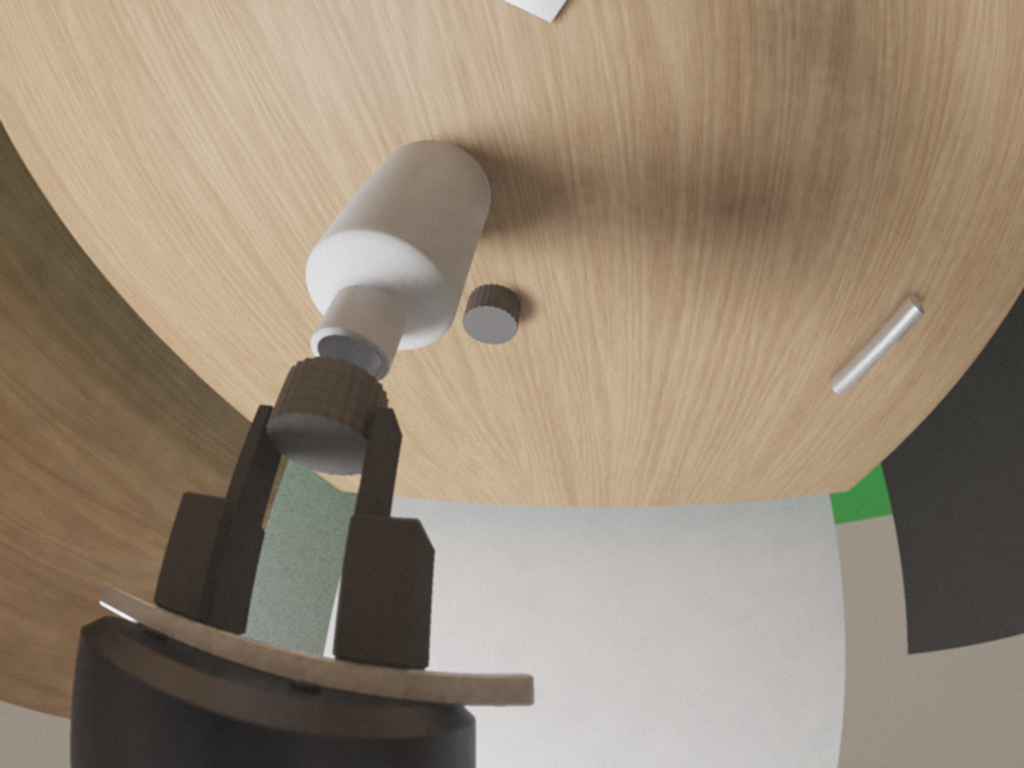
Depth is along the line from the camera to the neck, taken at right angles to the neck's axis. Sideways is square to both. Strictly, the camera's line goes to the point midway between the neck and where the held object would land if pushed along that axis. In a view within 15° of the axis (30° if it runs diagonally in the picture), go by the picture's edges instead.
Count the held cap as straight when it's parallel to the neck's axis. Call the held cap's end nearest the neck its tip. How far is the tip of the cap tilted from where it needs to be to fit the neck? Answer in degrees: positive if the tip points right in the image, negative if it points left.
-3.6°
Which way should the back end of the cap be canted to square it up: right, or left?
It should be canted left.
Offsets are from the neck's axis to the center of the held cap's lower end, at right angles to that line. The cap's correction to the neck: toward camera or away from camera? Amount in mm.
Away from camera, 1.6 mm.
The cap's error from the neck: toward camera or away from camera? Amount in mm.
Toward camera, 1.6 mm.
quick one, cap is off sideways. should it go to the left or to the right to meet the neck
to the left
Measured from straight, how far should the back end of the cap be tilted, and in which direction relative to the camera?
8.5°, away from the camera
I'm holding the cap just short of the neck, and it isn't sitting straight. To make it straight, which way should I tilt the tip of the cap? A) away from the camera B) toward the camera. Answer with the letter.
B
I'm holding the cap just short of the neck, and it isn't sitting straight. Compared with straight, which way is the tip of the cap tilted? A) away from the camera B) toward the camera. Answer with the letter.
A
